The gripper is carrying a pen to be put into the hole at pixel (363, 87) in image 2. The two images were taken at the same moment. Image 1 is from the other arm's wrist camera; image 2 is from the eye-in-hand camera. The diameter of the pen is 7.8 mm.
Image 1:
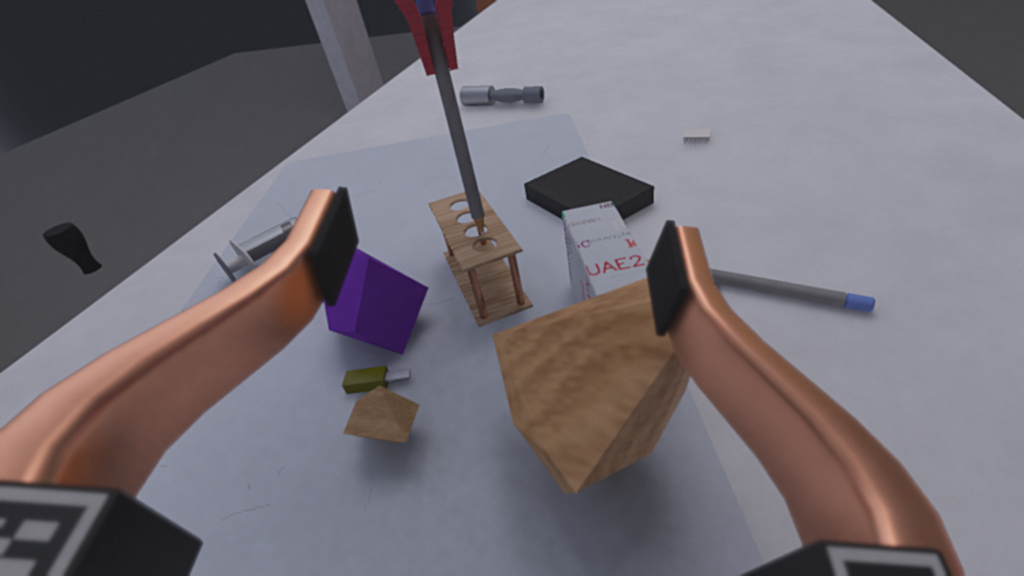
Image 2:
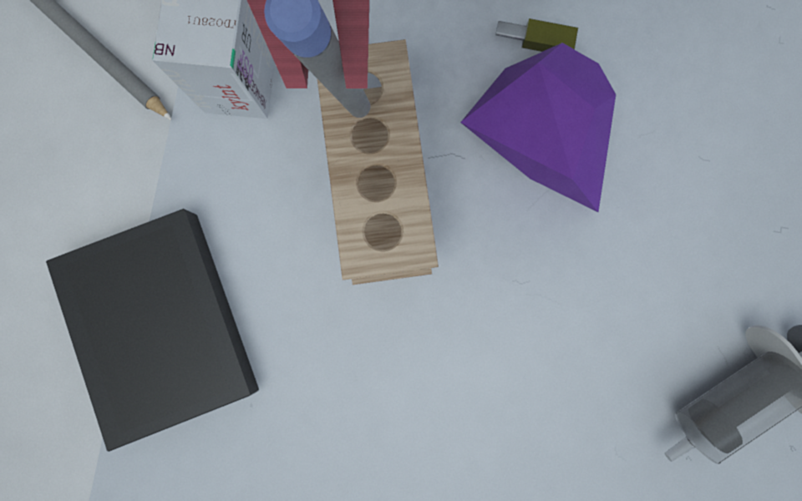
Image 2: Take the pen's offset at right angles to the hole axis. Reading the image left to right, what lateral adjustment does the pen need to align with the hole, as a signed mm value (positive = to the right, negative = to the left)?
+2 mm

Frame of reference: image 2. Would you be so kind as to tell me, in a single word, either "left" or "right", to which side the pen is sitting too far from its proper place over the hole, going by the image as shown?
left

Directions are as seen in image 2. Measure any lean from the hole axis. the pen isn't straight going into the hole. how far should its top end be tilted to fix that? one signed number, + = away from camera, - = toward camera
+14°

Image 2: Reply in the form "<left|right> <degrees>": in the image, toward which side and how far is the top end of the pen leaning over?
left 3

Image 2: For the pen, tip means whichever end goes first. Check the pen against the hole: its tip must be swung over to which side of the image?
Left

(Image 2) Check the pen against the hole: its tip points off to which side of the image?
Right

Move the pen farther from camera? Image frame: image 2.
Yes
